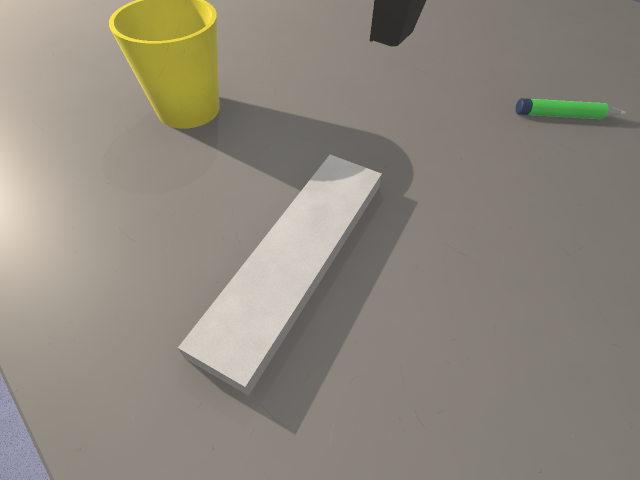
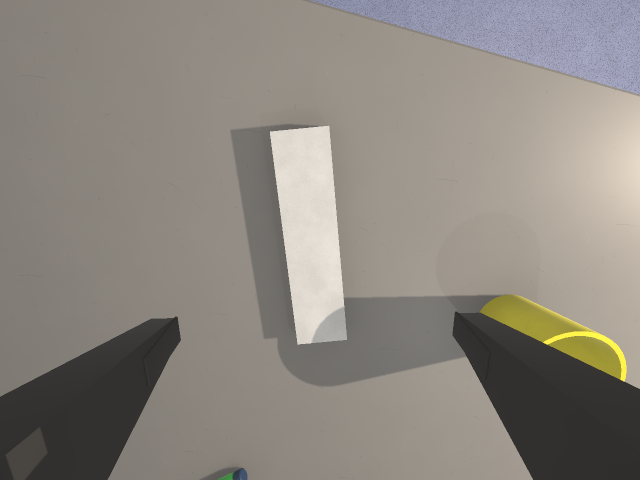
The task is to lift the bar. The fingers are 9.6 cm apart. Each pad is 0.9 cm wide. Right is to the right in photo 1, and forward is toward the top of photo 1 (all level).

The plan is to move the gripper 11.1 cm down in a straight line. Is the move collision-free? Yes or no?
Yes
